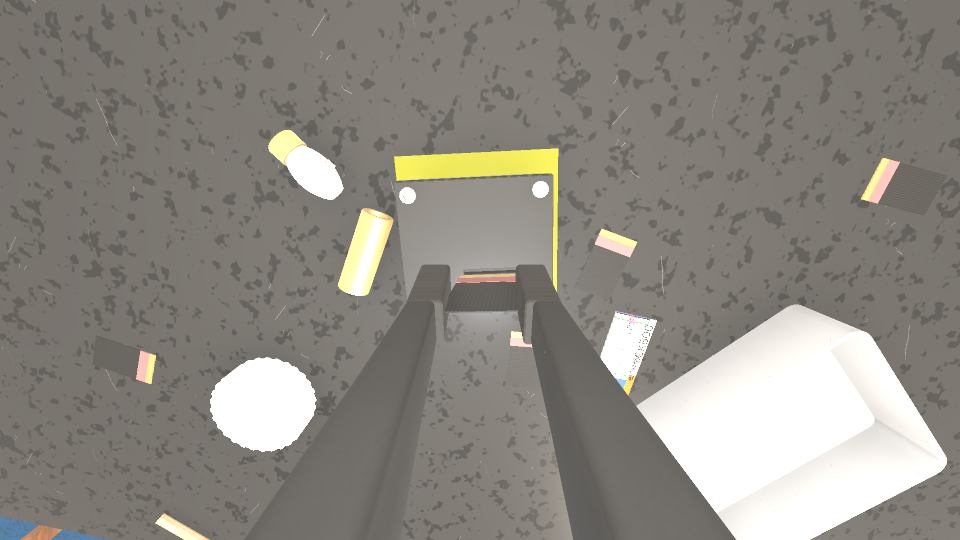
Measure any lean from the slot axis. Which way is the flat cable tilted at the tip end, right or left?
Right
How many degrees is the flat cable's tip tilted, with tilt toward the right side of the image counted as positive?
5°
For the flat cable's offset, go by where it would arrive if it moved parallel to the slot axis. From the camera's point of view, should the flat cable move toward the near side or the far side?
Toward the far side.
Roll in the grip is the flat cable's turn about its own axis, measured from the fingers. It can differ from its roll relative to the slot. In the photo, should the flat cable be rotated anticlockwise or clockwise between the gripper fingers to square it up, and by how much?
It should be rotated 3° clockwise between the fingers.
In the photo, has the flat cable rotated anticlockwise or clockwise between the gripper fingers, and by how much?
It has rotated 3° anticlockwise between the fingers.
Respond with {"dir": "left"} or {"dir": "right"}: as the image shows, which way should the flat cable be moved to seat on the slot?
{"dir": "right"}
